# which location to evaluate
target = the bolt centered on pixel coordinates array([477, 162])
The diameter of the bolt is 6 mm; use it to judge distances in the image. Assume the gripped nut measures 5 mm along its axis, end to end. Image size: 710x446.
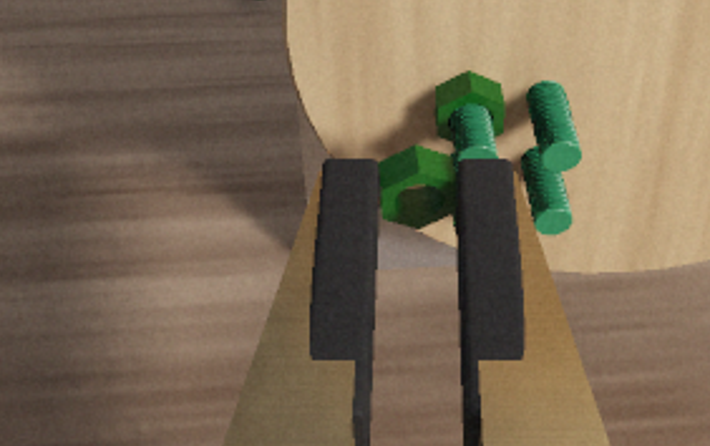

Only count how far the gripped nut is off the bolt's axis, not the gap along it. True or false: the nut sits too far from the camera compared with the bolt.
False
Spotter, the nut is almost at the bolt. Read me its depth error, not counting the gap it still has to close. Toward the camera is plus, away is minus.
+4 mm
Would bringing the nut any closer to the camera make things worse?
Yes
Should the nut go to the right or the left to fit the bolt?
It should go to the right.
